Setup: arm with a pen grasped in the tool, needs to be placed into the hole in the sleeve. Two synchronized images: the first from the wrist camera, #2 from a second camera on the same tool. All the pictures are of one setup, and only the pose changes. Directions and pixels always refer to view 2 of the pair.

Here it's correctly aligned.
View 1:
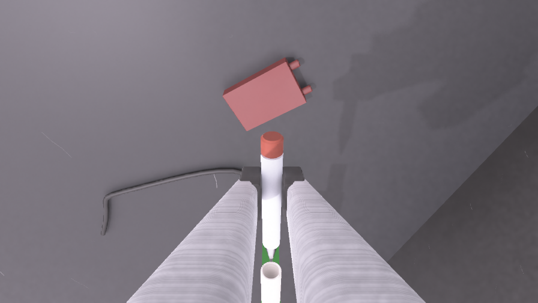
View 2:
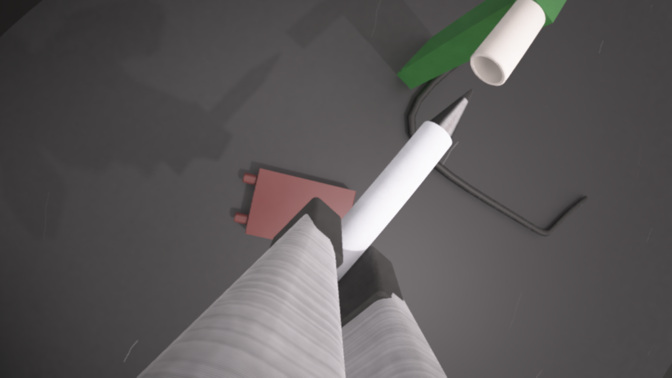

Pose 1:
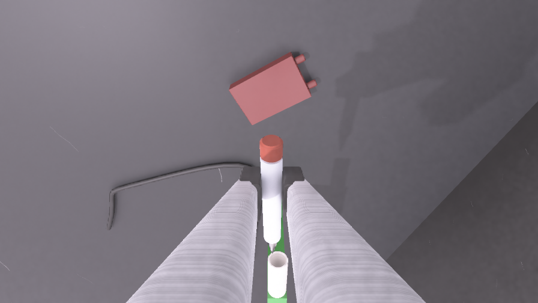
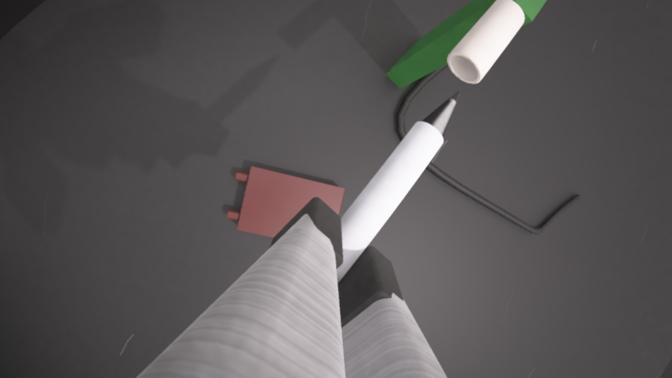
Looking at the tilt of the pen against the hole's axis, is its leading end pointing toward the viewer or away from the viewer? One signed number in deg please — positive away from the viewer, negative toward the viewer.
5.1

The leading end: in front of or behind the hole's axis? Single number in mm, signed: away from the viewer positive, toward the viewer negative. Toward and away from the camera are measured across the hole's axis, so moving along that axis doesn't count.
1

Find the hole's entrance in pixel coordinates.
(463,68)

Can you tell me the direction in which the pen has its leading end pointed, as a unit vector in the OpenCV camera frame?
[0.62, -0.76, 0.20]

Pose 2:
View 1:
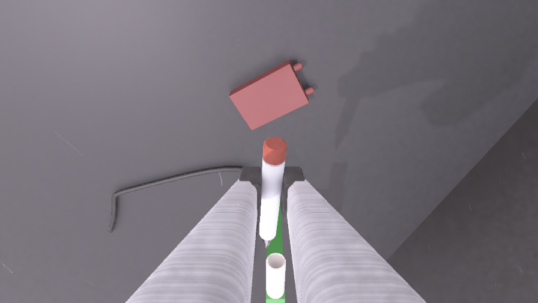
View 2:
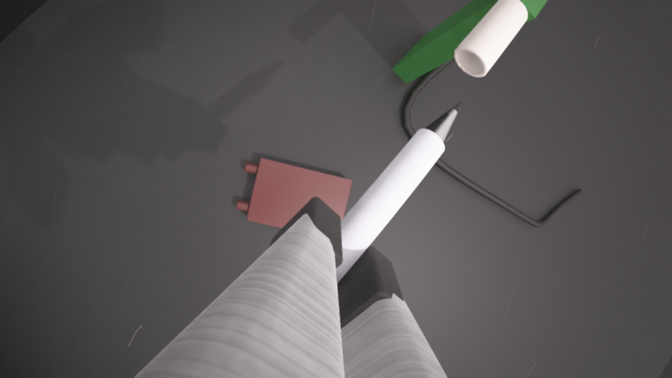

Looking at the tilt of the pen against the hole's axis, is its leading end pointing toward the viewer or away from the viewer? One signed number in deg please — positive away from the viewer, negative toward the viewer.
9.7

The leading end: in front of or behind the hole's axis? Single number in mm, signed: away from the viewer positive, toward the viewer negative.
2

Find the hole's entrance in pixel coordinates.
(469,62)

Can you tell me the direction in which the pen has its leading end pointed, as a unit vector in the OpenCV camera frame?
[0.65, -0.71, 0.27]

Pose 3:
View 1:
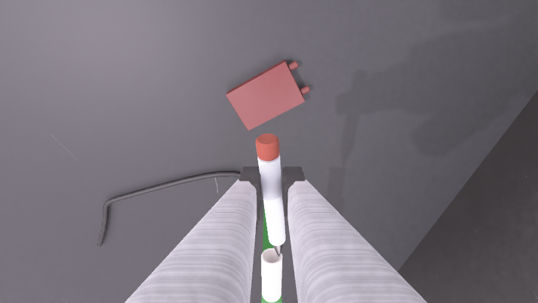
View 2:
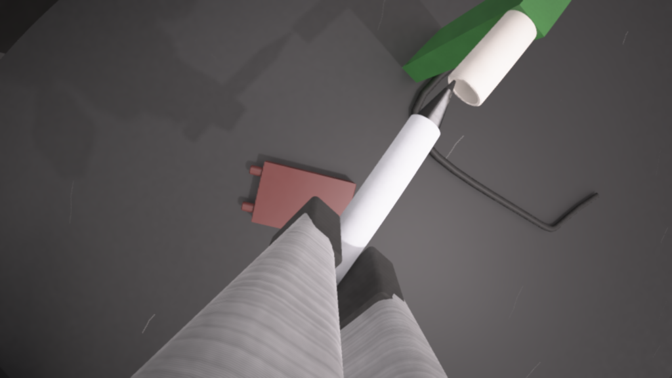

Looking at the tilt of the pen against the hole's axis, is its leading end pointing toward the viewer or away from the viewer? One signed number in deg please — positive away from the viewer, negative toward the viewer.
9.6

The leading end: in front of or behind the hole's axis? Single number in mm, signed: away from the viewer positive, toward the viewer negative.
-1

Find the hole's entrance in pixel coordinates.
(463,91)

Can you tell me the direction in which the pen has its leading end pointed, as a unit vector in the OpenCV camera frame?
[0.58, -0.80, 0.15]

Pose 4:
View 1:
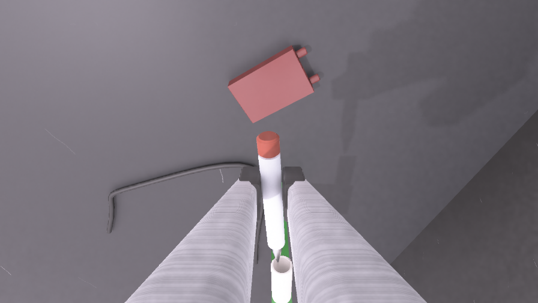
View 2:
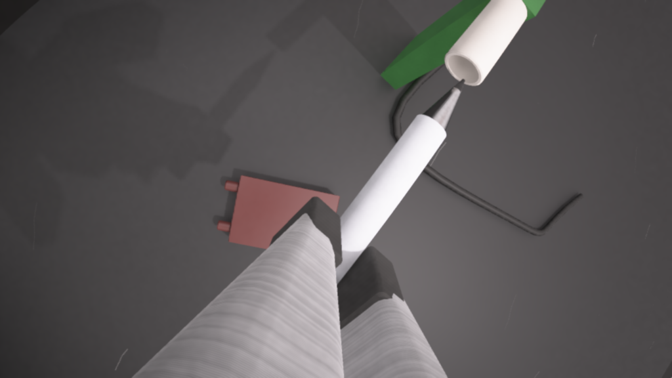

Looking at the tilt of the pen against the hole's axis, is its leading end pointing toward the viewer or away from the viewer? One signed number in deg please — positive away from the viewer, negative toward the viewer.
-1.4

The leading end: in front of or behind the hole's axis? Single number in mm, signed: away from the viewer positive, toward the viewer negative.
2

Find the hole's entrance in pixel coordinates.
(462,69)

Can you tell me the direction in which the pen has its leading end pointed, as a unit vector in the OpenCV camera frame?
[0.61, -0.79, 0.09]
